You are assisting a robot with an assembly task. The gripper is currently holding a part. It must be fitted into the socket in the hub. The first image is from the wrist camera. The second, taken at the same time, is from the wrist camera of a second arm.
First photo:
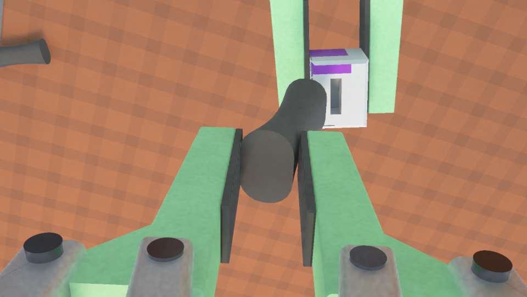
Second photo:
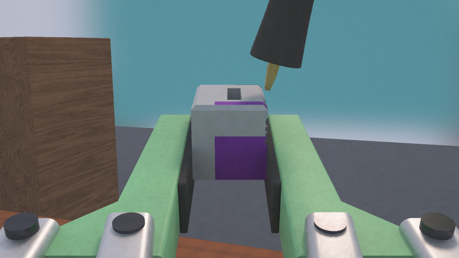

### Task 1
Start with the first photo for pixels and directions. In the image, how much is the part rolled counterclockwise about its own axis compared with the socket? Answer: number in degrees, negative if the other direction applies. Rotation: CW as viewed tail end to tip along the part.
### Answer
-5

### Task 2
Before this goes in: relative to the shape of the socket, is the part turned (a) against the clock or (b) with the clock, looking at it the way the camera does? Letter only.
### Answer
b

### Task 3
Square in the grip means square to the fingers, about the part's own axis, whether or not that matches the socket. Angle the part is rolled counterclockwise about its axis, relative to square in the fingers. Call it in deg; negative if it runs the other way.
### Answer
0

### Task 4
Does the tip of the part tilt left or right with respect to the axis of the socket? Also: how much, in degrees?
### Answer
13° right

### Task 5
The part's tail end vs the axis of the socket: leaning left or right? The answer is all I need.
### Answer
Left
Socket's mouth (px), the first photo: (336, 96)
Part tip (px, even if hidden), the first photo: (310, 100)
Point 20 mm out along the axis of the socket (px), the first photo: (344, 120)
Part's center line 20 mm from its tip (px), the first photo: (294, 124)
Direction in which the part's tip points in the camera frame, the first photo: [0.26, -0.36, 0.89]
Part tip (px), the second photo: (267, 87)
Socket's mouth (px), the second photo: (234, 93)
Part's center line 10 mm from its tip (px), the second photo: (279, 42)
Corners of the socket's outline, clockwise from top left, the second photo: (227, 88), (240, 88), (241, 99), (227, 99)
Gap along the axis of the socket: 1.3 mm
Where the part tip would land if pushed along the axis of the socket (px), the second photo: (266, 93)
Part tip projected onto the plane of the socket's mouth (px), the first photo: (309, 98)
